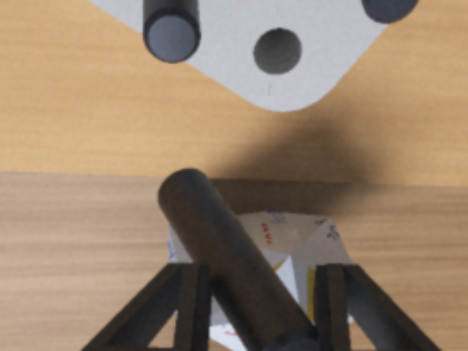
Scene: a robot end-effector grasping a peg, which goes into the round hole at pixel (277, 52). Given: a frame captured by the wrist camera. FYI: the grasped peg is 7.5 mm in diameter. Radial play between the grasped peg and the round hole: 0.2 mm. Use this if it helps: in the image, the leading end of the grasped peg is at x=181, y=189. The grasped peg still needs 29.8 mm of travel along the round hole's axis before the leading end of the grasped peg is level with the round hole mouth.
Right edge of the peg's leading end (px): x=202, y=182
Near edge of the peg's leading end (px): x=177, y=171
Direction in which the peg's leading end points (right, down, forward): [-0.41, -0.68, 0.60]
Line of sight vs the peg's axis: 39.5 degrees
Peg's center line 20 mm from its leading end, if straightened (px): x=186, y=302
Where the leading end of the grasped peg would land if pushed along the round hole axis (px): x=177, y=70
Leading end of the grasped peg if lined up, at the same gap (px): x=303, y=169

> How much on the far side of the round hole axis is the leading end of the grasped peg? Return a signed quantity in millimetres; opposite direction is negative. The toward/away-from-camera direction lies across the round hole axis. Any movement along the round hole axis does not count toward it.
0.7

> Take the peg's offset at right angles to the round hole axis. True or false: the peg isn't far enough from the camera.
False

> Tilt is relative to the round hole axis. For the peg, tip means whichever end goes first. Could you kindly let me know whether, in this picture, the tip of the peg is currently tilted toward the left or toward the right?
The tip is tilted toward the left.

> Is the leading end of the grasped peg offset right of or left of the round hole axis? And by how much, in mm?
16.2 mm left
